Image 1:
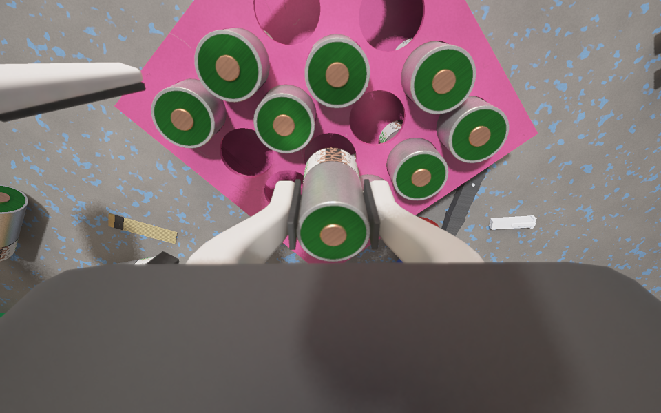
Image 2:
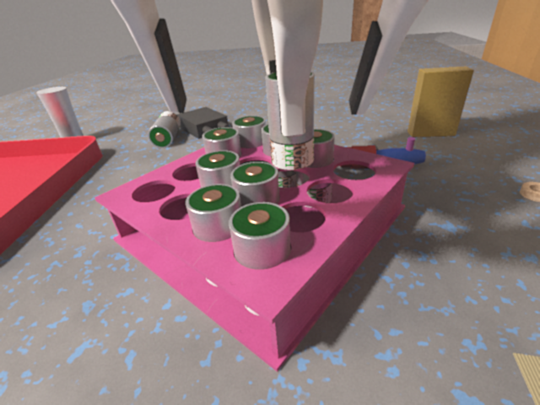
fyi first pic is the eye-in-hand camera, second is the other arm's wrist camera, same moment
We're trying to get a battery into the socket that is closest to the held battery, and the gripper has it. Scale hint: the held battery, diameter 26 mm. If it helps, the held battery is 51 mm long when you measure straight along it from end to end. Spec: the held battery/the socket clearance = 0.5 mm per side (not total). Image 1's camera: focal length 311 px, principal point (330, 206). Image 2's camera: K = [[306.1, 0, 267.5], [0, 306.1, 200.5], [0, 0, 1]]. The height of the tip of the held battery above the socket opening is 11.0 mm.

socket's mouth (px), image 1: (330, 158)
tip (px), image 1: (331, 172)
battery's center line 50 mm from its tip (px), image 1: (333, 234)
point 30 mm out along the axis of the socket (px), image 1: (331, 185)
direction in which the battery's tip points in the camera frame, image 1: [-0.01, -0.52, 0.85]
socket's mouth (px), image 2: (288, 176)
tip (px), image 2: (292, 160)
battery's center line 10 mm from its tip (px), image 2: (291, 145)
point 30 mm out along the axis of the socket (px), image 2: (286, 131)
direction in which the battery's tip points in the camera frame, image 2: [0.07, 0.83, 0.55]
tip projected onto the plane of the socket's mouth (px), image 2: (292, 175)
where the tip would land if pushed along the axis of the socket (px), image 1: (331, 163)

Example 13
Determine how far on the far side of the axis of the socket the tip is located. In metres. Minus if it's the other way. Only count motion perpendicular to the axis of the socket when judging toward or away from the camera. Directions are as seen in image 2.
0.001

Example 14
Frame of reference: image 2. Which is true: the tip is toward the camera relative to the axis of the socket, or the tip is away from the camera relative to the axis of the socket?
away
